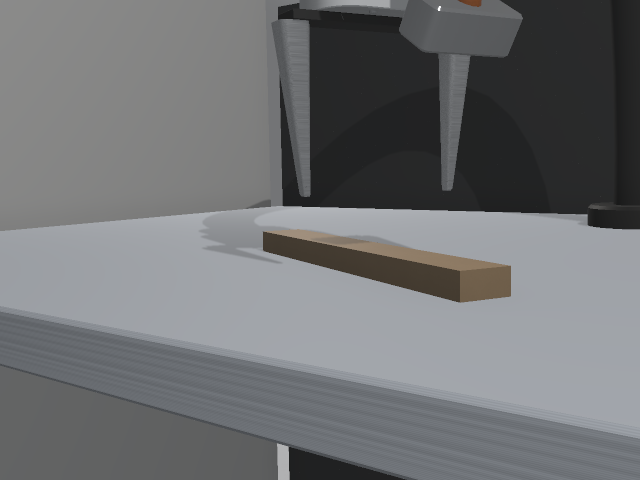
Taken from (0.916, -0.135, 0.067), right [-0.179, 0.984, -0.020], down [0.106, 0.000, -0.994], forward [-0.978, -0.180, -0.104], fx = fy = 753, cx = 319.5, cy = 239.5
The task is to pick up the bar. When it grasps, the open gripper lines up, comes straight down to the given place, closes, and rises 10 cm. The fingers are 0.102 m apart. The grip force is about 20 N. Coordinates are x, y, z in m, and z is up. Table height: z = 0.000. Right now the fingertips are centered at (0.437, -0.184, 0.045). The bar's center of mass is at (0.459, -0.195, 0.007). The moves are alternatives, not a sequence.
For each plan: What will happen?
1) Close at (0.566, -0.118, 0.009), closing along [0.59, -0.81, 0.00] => The fingers miss it, and close on air.
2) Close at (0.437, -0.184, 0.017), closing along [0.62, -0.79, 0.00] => The fingers miss it, and close on air.
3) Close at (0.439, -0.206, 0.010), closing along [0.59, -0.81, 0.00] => It's held firmly, and lifts cleanly.
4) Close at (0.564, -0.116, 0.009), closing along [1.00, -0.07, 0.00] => It slips out as the fingers close.
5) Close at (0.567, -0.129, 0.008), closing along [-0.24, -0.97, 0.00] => A finger catches its edge, and pushes it aside.
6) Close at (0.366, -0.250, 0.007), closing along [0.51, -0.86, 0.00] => It's held firmly, and lifts cleanly.
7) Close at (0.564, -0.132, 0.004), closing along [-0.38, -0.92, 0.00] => A finger catches its edge, and pushes it aside.
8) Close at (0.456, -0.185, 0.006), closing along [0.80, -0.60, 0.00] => It's held firmly, and lifts cleanly.
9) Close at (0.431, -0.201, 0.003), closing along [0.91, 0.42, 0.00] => A finger hits the bar on the way in.
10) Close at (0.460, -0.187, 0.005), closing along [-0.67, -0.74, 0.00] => A finger hits the bar on the way in.
